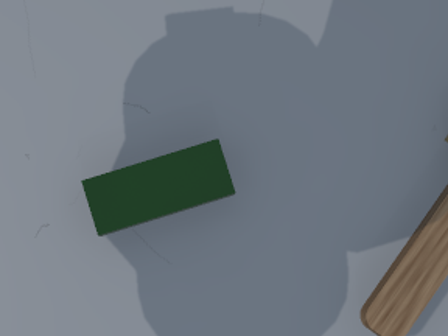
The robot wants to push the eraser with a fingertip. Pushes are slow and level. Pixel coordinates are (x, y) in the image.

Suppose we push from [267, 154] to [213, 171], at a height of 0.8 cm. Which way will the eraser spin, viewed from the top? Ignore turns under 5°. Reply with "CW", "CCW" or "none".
none

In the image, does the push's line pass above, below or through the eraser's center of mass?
Through it

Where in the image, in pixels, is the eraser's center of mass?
[158, 188]

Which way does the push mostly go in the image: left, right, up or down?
left
